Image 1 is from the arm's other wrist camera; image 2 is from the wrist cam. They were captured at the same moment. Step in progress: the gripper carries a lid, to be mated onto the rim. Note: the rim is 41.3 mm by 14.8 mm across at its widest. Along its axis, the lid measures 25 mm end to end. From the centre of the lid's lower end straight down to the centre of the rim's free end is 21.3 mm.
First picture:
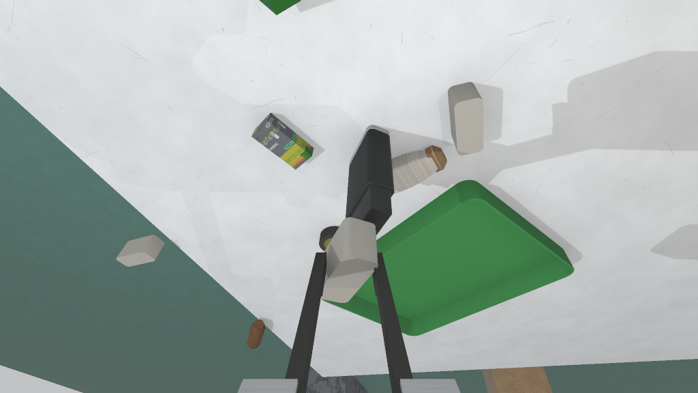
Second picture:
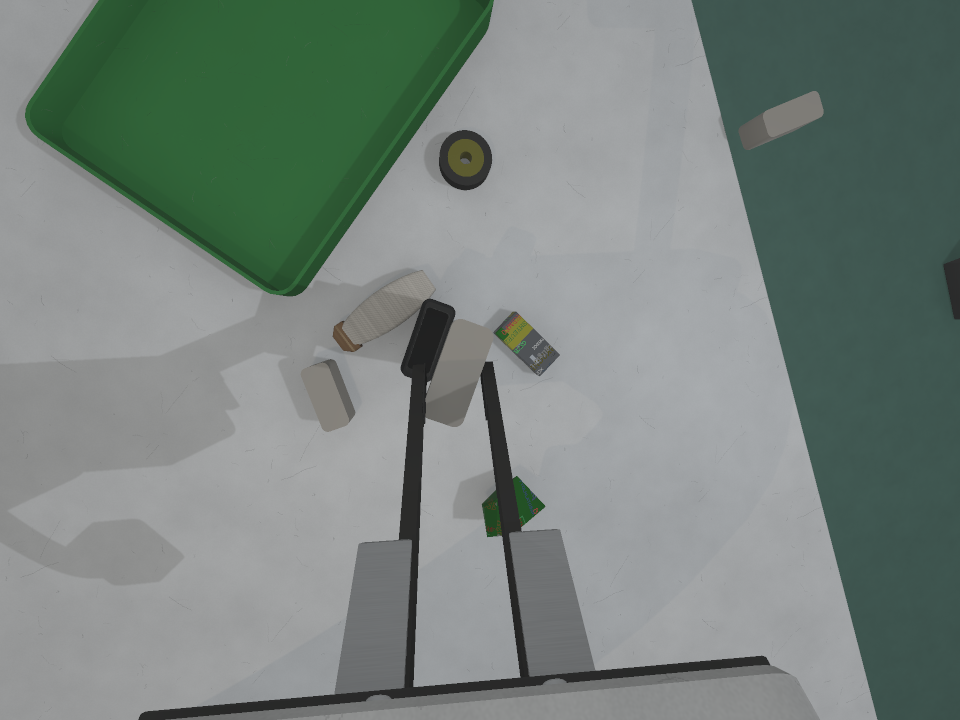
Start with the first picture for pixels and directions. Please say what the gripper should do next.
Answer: Move the lid 13.3 mm to the right and 11.5 mm further from the camera. Then guide it straight on.
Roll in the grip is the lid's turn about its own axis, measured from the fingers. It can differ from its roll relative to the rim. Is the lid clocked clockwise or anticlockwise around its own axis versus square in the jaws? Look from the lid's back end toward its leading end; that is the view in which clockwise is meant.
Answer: clockwise
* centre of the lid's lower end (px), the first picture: (346, 243)
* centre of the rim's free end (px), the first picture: (368, 228)
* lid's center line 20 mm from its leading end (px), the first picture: (345, 274)
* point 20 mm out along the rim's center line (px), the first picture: (368, 254)
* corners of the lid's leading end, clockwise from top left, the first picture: (345, 215), (378, 224), (346, 266), (318, 260)
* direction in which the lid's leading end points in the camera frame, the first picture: [0.01, -0.70, 0.71]
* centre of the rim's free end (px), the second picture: (427, 342)
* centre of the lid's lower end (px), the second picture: (456, 367)
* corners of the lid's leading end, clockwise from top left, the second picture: (453, 316), (490, 330), (458, 417), (422, 404)
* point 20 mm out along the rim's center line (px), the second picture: (427, 345)
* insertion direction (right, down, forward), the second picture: [-0.11, -0.10, 0.99]
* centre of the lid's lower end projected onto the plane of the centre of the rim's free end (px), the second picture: (454, 363)
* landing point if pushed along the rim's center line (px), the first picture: (348, 216)
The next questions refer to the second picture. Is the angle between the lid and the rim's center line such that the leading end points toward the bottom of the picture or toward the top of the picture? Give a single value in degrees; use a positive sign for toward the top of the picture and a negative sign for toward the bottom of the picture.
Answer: -1
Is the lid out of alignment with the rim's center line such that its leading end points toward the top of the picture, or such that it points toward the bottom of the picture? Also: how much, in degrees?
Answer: down, 1°
